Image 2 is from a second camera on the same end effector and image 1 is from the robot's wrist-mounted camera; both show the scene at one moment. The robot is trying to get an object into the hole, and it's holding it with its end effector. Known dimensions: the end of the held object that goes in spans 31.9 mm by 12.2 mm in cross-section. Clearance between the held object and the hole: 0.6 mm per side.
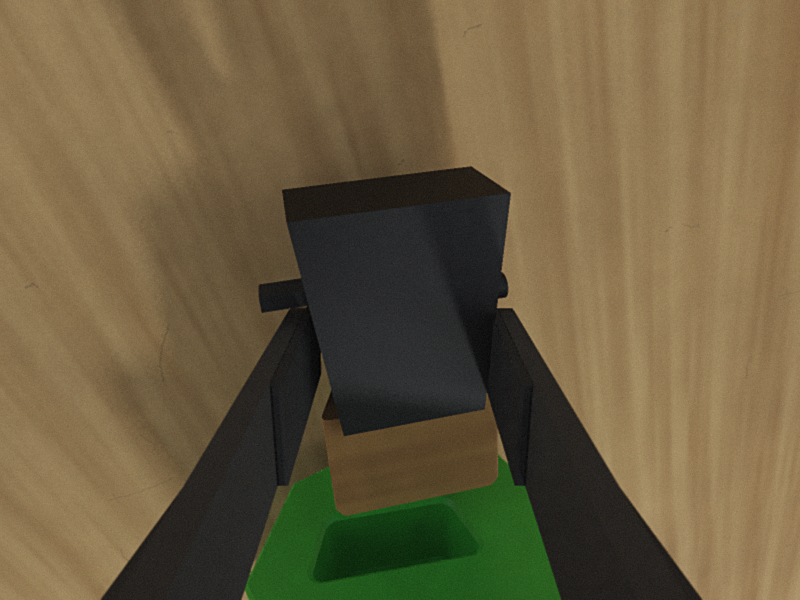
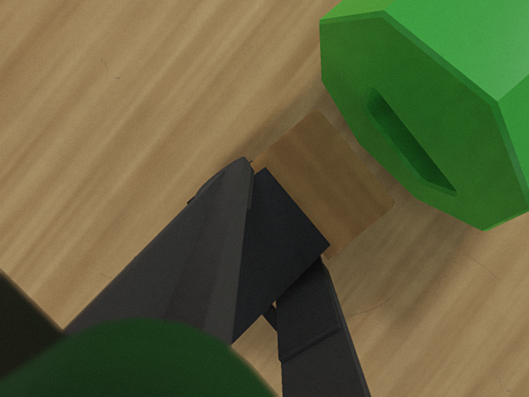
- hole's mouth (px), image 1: [392, 535]
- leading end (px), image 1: [413, 479]
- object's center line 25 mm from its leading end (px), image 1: [404, 373]
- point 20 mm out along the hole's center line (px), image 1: [386, 467]
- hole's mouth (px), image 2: [403, 144]
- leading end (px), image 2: [353, 156]
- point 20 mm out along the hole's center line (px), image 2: [344, 194]
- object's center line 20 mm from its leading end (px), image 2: [294, 205]
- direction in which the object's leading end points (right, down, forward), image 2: [0.76, -0.64, -0.07]
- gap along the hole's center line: 11.1 mm
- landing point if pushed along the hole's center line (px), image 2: [384, 129]
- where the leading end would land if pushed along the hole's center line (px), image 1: [415, 515]
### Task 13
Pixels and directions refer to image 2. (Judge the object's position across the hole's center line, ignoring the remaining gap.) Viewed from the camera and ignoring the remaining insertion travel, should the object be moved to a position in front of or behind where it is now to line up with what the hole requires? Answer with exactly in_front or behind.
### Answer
in_front
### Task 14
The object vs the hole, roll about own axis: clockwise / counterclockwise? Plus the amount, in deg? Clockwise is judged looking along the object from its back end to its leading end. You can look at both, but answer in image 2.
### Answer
3.1 degrees counterclockwise
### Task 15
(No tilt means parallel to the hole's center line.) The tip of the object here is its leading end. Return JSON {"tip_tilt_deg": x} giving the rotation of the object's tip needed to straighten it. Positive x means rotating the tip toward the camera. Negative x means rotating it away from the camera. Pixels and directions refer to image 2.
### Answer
{"tip_tilt_deg": -6.8}
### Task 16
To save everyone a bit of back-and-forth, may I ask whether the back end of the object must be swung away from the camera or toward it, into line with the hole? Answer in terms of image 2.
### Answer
Toward
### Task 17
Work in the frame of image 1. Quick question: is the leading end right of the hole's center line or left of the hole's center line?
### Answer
right
